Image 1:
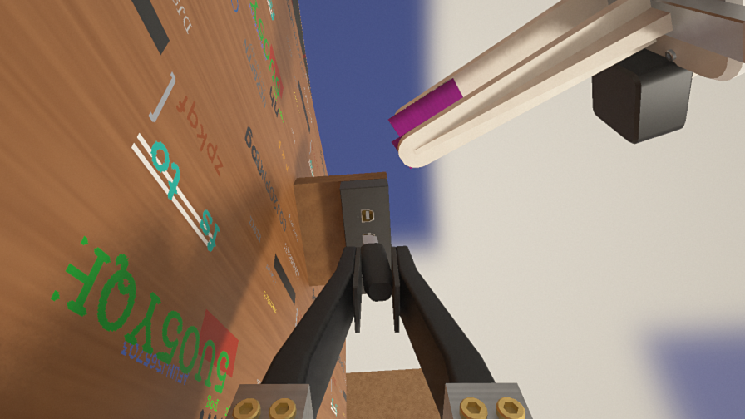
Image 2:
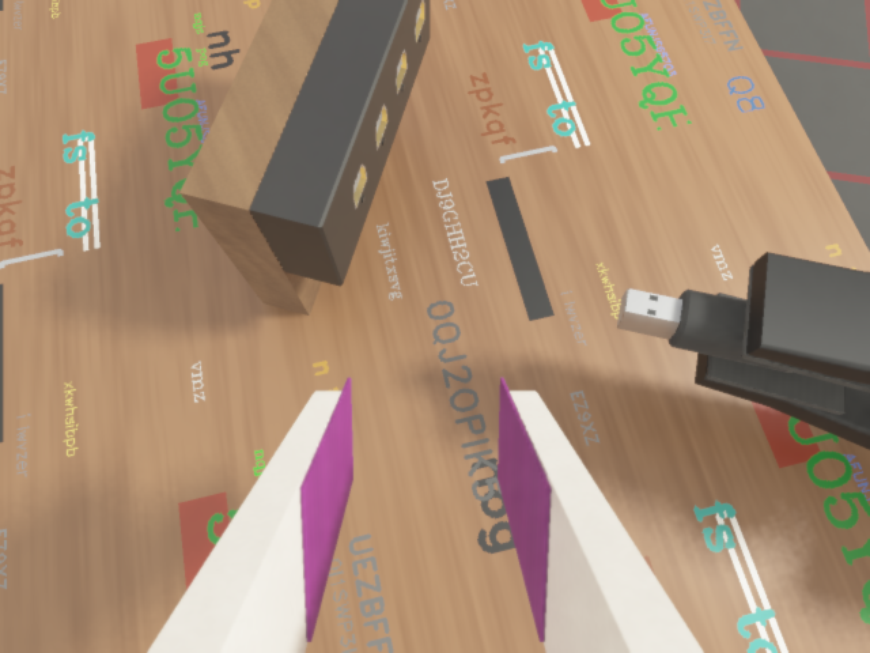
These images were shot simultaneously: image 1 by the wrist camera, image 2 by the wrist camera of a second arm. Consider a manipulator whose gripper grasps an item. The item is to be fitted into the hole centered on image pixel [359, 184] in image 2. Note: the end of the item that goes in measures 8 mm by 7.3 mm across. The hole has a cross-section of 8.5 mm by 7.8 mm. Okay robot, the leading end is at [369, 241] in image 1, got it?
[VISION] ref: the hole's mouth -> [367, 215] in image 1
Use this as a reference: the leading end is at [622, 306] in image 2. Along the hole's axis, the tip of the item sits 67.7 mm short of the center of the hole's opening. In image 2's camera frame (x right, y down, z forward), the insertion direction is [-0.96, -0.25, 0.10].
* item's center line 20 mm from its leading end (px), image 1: [374, 262]
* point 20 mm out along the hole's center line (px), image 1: [367, 228]
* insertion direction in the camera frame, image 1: [-0.01, -0.39, 0.92]
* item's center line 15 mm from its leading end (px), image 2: [691, 320]
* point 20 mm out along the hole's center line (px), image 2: [437, 203]
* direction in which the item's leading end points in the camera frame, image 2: [-0.96, -0.22, 0.17]
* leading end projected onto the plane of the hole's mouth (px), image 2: [339, 234]
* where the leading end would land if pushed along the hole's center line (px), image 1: [368, 195]
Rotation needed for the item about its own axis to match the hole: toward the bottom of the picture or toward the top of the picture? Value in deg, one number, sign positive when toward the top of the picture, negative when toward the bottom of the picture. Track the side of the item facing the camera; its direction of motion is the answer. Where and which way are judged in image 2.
-2.6
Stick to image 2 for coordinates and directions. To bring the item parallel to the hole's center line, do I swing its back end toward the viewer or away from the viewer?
away
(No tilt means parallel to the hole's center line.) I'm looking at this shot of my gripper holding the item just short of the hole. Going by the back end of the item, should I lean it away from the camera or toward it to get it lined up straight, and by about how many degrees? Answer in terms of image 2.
Away from the camera, 4.2°
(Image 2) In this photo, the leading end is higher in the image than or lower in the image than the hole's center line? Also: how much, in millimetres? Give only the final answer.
13 mm lower
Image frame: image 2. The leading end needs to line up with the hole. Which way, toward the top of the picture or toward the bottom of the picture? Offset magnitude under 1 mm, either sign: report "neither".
up
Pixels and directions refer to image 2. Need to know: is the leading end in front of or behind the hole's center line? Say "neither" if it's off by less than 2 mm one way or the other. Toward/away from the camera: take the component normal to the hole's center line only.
in front
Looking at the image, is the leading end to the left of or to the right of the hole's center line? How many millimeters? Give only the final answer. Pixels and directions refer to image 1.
1 mm right
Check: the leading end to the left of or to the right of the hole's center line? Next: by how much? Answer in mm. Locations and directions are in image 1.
1 mm right
